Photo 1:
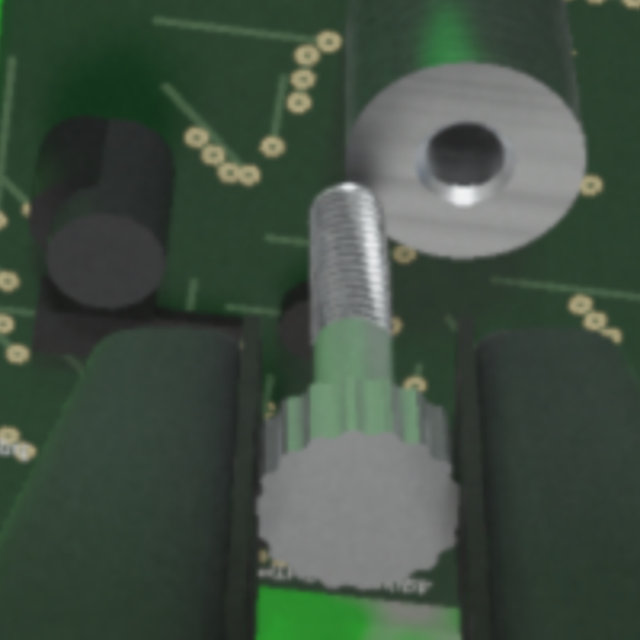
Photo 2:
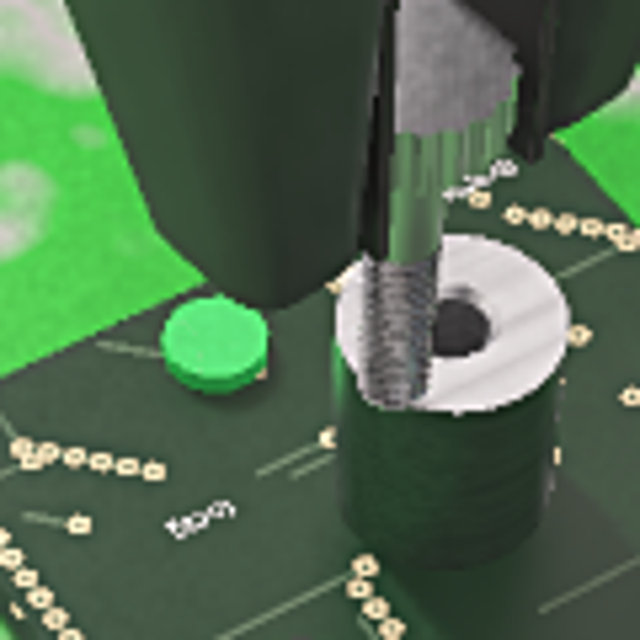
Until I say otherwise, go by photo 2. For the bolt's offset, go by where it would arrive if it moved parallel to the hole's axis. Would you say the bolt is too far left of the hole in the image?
Yes
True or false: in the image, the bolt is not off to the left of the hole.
False
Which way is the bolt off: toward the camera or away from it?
Toward the camera, 5.8 mm.
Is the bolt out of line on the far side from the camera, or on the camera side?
On the camera side, 5.8 mm.
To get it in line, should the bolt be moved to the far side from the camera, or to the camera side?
To the far side from the camera, 5.8 mm.
